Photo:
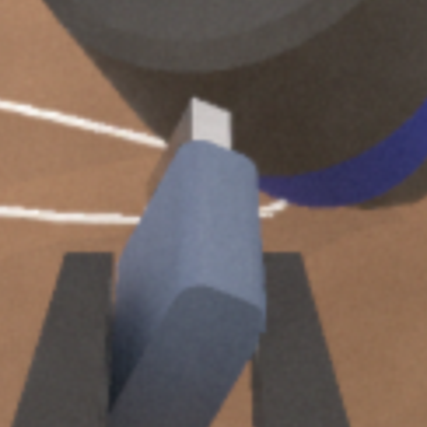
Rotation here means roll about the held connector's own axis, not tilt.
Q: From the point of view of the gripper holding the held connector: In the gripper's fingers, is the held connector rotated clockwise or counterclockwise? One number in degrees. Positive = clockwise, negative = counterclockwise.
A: 25
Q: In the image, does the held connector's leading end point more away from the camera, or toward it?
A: away
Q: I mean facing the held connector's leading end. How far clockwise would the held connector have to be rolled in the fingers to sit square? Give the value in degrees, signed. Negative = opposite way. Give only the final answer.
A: 25
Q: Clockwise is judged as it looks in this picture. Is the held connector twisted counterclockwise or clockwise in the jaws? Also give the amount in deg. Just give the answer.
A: clockwise, 25 degrees
